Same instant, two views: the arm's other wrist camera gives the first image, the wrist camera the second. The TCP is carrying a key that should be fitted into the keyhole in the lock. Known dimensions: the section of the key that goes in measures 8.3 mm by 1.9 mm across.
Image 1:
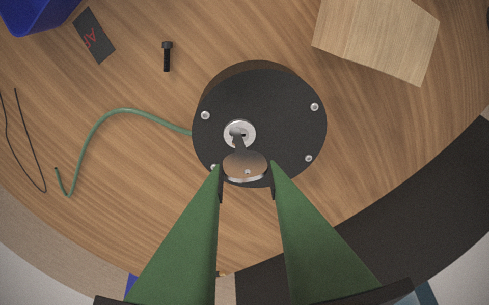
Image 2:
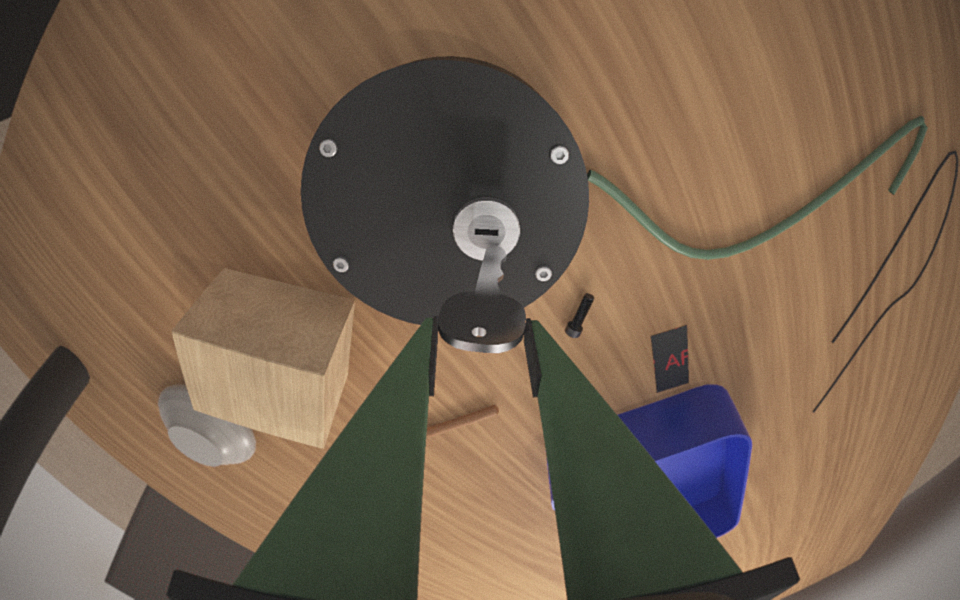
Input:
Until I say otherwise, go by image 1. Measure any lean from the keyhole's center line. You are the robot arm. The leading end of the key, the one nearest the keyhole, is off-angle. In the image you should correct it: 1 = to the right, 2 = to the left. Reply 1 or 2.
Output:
1
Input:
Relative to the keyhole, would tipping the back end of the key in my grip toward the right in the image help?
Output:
No
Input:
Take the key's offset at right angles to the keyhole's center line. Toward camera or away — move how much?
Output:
7 mm away from the camera.
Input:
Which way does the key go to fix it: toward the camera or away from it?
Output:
Away from the camera, 7 mm.
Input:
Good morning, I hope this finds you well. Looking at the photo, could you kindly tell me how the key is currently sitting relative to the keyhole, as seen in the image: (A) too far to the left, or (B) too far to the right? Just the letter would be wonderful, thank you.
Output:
A
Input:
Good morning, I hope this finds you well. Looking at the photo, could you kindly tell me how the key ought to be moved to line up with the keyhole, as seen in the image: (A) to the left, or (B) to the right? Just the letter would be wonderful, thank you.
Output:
B
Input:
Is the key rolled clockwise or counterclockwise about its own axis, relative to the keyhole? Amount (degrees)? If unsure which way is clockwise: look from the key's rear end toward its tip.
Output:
0.0 degrees
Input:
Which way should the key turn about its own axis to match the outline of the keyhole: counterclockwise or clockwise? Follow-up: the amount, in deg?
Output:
0.0 degrees
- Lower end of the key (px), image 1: (233, 128)
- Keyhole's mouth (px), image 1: (239, 135)
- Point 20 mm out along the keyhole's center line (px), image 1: (241, 150)
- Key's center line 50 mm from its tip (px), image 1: (246, 169)
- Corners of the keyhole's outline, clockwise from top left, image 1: (233, 134), (245, 133), (245, 136), (234, 137)
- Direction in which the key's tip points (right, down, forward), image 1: [-0.19, -0.56, 0.81]
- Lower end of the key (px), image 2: (497, 248)
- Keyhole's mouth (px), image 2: (486, 232)
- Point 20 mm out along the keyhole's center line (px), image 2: (486, 258)
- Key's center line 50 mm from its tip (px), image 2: (480, 328)
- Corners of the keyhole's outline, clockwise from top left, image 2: (474, 228), (498, 229), (498, 235), (474, 234)
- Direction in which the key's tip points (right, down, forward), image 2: [0.13, -0.56, 0.82]
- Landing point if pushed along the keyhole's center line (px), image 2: (497, 248)
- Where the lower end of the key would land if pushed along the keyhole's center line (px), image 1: (233, 128)
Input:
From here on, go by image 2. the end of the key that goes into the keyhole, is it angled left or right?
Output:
right
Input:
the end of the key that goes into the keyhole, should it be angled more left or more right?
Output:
left
